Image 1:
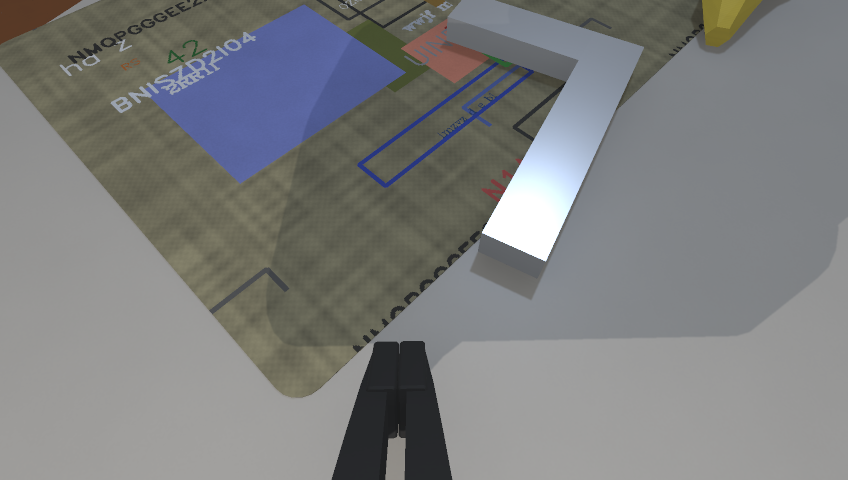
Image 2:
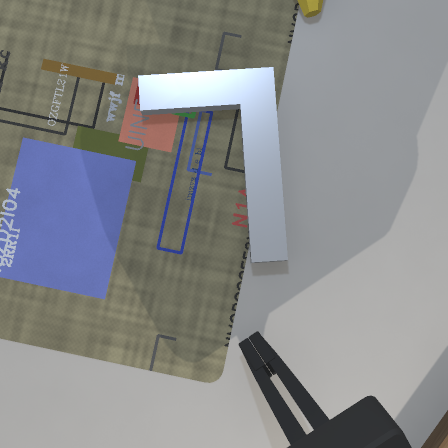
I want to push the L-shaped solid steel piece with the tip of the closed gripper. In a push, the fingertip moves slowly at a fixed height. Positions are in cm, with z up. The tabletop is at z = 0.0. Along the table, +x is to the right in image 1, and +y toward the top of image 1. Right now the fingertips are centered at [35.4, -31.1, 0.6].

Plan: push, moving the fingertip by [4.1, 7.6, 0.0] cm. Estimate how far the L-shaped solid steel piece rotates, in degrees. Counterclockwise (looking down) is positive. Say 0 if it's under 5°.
0

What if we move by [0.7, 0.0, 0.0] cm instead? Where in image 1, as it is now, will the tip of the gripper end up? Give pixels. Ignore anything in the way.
[424, 363]
